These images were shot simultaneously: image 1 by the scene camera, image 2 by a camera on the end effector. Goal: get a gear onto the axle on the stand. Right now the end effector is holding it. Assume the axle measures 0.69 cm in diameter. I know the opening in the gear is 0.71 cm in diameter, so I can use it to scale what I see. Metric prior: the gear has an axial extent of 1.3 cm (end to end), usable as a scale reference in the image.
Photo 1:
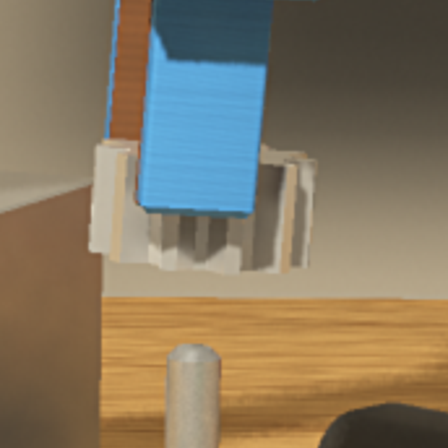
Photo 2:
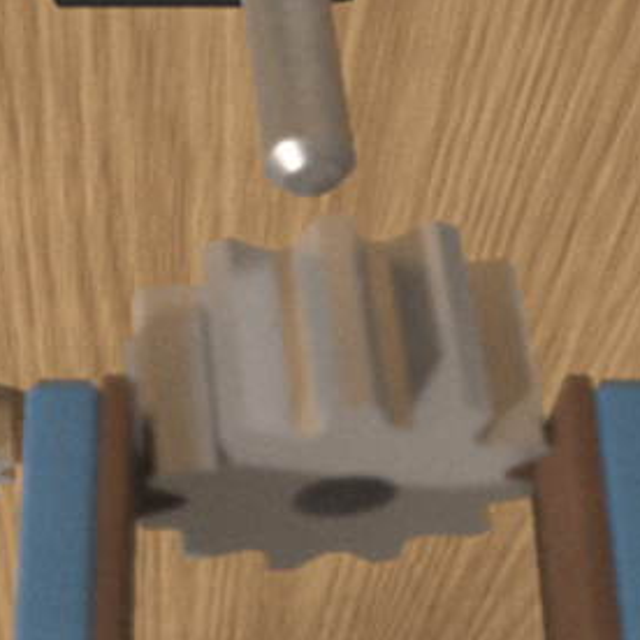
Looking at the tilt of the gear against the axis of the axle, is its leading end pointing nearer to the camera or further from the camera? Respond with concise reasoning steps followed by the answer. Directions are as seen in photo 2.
Leading end at (320, 319)
10 mm back along its center line: (338, 451)
If it were straight, that would be at (338, 447)
The difference has a component of 3.6 px further from the camera
At about 6.72 px/mm, that's 3.6 / 6.72 = 0.5 mm
Its tail end leans asin(0.5 / 10) = 3° that way, so its leading end points nearer to the camera
=> nearer
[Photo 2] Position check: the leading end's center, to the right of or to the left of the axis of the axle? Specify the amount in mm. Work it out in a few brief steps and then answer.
Leading end at (320, 319), axle at (311, 180)
Gap along the axis ≈ 11.7 mm
Pushed straight on, it lands at (301, 182)
Its miss has a component of 10.4 px to the left
Scale that way ≈ 13.8 px/mm
Offset = 10.4 / 13.8 = 0.8 mm
=> left, 0.8 mm
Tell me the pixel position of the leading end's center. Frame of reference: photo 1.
(198, 256)
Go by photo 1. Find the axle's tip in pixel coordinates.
(193, 346)
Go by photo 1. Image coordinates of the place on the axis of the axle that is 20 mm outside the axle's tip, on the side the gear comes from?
(196, 190)
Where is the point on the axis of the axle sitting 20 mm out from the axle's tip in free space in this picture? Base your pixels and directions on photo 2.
(346, 422)
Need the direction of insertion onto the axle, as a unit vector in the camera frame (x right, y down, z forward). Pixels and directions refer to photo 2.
[-0.09, -0.86, 0.50]
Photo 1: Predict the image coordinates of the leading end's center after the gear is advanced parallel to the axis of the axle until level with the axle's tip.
(196, 348)
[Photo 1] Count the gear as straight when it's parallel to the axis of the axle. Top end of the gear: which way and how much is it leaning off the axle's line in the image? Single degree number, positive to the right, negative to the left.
3°
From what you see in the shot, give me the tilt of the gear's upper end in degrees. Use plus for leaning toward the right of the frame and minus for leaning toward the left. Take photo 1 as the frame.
3°
